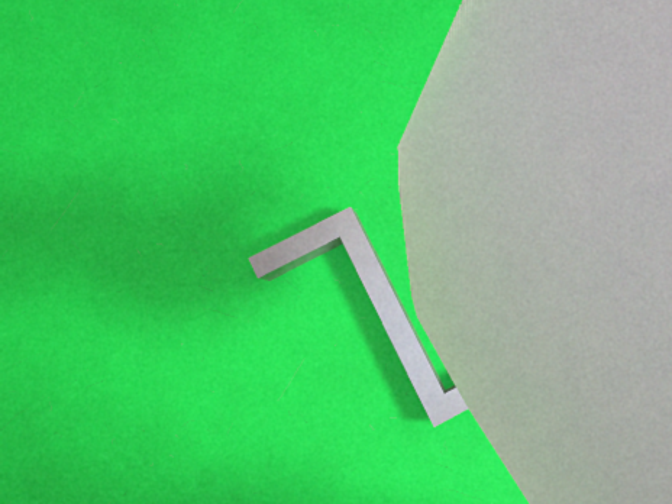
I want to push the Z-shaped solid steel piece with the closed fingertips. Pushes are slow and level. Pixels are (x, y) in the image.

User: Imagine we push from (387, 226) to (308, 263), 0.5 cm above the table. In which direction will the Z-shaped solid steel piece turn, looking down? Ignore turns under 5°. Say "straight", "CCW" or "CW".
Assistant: CCW
